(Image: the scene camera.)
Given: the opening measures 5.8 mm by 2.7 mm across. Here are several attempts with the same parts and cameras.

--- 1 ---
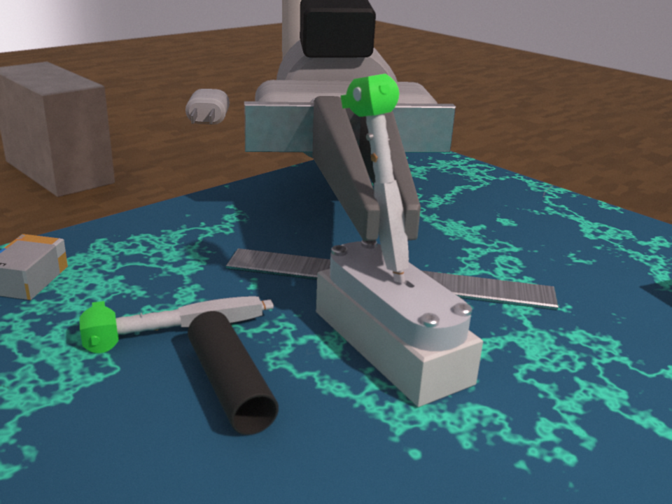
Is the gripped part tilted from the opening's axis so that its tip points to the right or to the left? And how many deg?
13° right
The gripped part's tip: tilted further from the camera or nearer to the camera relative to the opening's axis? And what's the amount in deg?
12° nearer
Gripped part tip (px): [399, 281]
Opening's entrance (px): [408, 283]
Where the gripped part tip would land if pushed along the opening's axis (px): [399, 283]
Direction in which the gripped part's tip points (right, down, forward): [0.16, 0.96, 0.23]

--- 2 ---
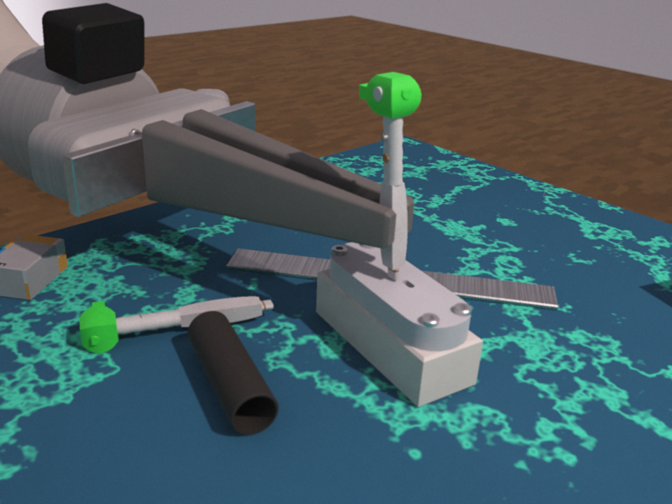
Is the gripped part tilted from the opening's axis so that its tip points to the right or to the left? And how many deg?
5° right
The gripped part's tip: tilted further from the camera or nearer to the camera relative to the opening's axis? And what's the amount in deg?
1° nearer
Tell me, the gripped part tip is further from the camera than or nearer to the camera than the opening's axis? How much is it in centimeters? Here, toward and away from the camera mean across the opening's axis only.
0.22 cm further
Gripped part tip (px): [393, 277]
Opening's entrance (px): [408, 283]
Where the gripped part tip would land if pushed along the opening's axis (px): [393, 279]
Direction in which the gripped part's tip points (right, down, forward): [0.04, 0.91, 0.42]

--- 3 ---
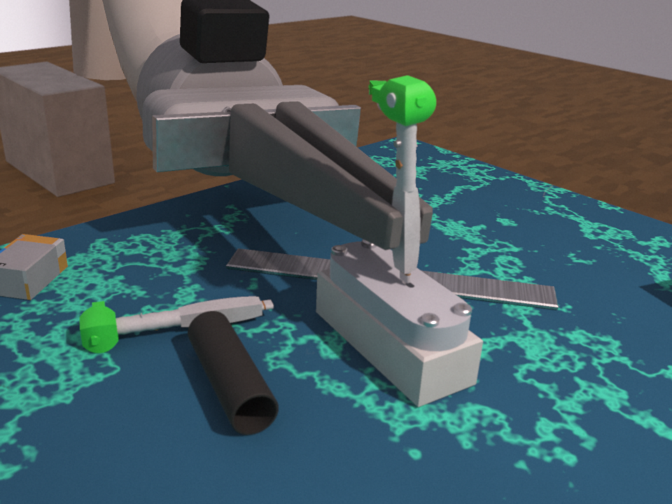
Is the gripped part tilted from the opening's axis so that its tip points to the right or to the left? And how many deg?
4° right
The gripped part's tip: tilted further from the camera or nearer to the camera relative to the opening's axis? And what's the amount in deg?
4° further
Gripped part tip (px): [405, 279]
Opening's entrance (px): [408, 283]
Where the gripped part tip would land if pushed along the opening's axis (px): [404, 283]
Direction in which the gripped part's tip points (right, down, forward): [0.04, 0.87, 0.50]

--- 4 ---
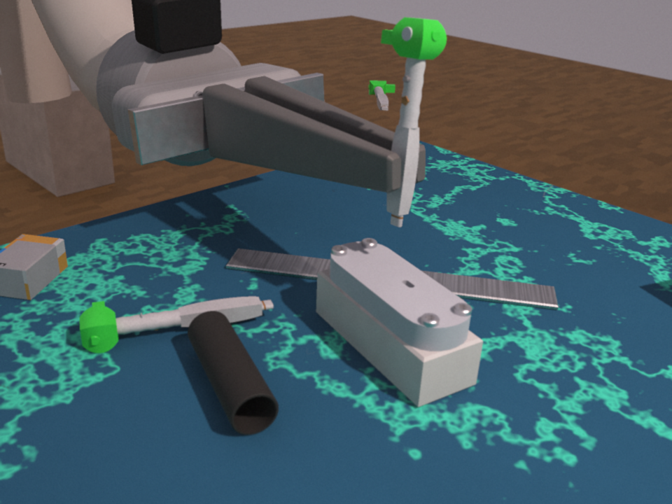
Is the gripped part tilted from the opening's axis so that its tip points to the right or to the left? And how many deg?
2° left
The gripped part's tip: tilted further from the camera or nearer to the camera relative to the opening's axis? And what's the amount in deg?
8° nearer
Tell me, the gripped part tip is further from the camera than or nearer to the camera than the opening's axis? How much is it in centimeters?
1.44 cm further
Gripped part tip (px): [396, 225]
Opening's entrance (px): [408, 283]
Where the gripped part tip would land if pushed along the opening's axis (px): [392, 263]
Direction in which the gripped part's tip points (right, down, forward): [-0.09, 0.94, 0.34]

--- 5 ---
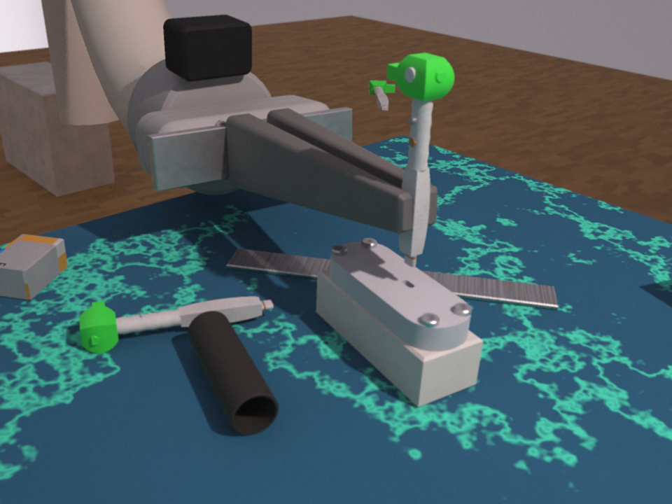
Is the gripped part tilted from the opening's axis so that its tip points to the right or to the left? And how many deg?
1° right
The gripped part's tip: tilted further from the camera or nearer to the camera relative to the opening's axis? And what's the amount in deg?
0°
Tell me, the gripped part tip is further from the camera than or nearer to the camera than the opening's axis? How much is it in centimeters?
0.01 cm nearer
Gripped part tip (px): [409, 264]
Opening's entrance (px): [408, 283]
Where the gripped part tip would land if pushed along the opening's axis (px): [407, 284]
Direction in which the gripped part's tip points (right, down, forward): [-0.02, 0.89, 0.45]

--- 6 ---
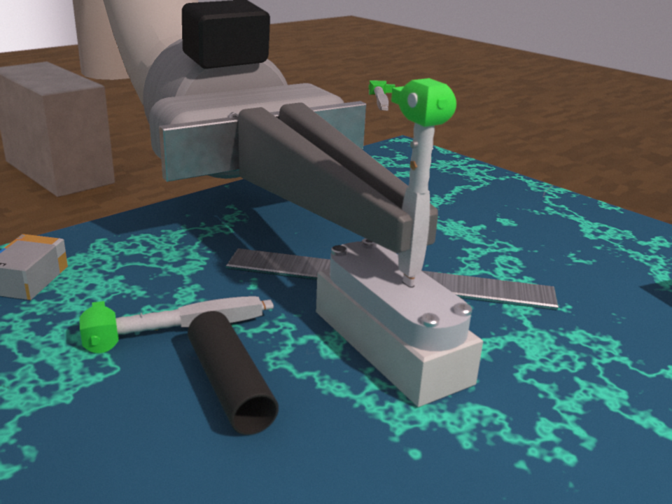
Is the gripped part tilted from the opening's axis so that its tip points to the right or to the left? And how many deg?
0°
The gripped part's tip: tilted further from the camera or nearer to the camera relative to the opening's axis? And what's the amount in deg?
0°
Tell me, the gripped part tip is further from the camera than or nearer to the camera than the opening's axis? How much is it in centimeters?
0.00 cm
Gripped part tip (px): [408, 283]
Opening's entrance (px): [408, 283]
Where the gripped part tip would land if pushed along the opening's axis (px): [408, 283]
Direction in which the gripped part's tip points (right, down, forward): [-0.04, 0.89, 0.45]

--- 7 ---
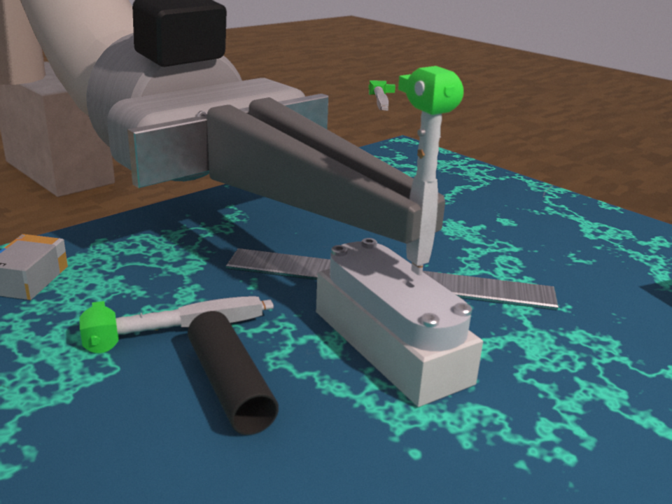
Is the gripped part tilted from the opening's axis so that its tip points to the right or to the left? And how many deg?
1° right
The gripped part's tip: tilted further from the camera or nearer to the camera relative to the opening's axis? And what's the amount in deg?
1° further
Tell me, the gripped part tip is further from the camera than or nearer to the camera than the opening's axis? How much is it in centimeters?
0.24 cm further
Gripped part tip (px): [416, 272]
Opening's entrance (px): [408, 283]
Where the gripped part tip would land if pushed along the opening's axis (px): [415, 281]
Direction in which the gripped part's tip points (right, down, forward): [-0.03, 0.88, 0.47]

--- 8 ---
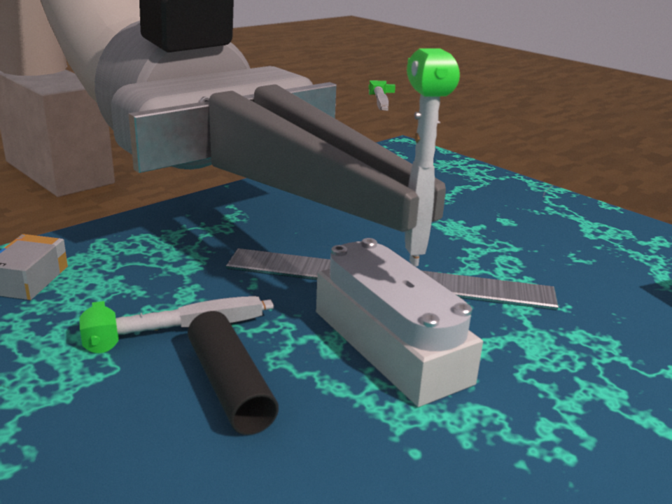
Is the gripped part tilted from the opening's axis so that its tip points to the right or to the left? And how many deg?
0°
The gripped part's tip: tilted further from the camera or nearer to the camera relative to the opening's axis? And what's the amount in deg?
1° nearer
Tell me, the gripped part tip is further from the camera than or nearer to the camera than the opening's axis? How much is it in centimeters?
0.29 cm nearer
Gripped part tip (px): [413, 263]
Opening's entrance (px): [408, 283]
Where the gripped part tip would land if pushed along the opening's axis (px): [411, 288]
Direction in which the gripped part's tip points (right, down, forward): [-0.04, 0.89, 0.44]
